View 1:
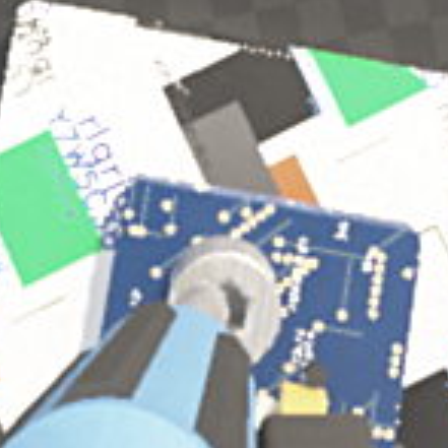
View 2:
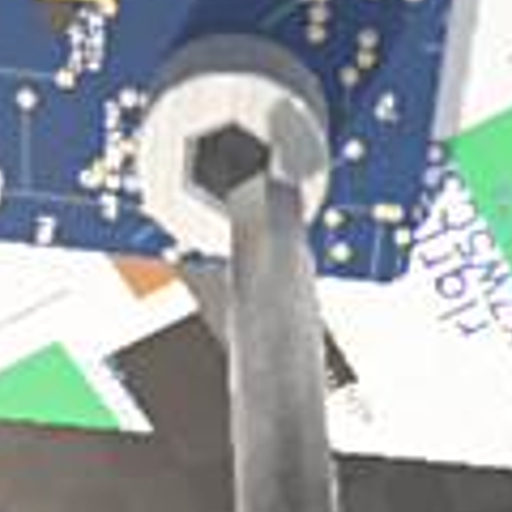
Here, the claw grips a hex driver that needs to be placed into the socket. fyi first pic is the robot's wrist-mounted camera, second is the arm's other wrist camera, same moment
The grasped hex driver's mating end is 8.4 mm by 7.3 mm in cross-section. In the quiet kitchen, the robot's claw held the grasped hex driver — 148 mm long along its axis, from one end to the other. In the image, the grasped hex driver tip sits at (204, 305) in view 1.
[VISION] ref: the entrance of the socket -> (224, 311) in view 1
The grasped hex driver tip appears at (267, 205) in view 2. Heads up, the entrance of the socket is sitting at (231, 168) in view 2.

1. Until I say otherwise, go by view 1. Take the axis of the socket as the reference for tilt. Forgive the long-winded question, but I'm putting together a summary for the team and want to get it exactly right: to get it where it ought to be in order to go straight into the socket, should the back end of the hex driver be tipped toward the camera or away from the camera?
Away

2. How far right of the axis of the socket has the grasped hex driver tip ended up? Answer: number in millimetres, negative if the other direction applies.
-3

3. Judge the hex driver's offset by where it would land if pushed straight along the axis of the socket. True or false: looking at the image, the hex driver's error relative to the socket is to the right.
False

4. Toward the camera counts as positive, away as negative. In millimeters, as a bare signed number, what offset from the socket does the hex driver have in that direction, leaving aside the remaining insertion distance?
2

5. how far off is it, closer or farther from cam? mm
closer, 2 mm

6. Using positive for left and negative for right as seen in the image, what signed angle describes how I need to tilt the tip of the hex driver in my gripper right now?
2.2°

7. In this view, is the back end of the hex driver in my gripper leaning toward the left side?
Yes

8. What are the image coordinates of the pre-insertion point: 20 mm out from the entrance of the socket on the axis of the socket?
(227, 353)

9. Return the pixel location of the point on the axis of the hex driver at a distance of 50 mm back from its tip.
(188, 346)

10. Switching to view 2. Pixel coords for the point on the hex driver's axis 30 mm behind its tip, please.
(280, 410)

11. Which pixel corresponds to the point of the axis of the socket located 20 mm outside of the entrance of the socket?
(223, 258)

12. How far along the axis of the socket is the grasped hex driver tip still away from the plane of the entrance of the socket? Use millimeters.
4 mm

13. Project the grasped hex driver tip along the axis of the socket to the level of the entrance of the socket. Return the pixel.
(268, 187)

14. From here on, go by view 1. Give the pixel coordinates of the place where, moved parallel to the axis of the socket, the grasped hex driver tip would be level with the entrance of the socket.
(204, 298)
